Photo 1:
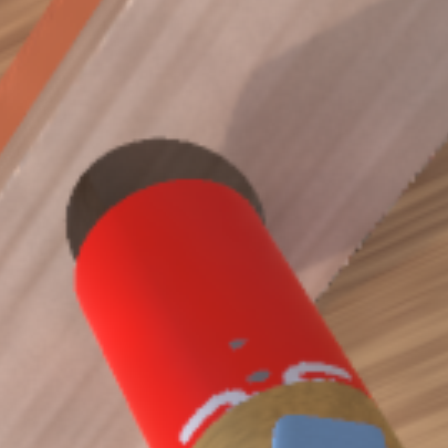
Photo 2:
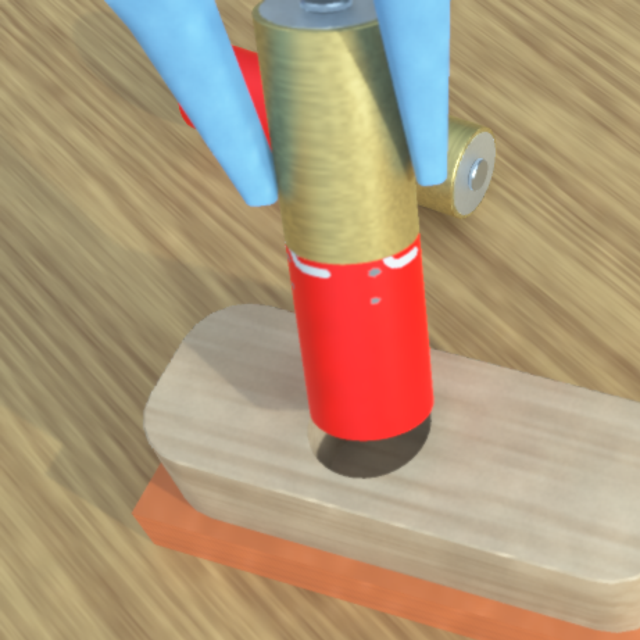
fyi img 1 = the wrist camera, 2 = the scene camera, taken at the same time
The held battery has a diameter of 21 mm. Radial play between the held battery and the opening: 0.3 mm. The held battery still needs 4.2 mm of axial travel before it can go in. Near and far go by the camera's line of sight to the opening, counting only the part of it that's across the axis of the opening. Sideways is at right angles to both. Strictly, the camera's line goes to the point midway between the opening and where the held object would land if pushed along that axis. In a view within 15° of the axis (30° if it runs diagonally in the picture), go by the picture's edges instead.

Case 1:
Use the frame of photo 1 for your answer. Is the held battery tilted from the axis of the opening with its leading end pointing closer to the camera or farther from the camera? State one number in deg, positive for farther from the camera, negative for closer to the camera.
-5
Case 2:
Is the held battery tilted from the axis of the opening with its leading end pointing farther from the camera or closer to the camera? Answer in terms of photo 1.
Closer
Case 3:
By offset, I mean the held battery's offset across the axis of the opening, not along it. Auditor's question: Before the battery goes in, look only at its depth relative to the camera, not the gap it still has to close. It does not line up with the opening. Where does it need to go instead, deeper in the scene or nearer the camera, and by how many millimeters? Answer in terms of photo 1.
Nearer the camera, 1 mm
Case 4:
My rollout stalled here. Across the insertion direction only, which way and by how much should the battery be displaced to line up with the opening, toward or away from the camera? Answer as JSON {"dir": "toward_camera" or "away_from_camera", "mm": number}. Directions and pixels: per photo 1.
{"dir": "toward_camera", "mm": 1}
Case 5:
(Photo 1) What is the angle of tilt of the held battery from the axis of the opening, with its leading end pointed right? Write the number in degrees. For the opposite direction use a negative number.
-24
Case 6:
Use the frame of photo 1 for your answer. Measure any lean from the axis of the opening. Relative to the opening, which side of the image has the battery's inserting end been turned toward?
Left
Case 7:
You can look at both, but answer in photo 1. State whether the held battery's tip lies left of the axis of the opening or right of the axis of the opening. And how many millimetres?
1 mm right
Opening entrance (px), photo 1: (166, 230)
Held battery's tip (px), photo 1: (169, 261)
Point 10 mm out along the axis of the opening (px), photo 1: (158, 276)
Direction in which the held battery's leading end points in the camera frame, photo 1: [-0.38, -0.65, 0.66]
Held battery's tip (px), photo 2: (372, 406)
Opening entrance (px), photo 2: (369, 424)
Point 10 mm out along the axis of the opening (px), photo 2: (358, 394)
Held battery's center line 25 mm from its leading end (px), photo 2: (357, 279)
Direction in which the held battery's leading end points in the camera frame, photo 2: [-0.02, 0.84, 0.54]
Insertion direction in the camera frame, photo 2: [0.01, 0.54, 0.84]
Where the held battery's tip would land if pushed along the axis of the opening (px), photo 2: (376, 419)
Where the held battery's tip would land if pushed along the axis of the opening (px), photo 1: (172, 242)
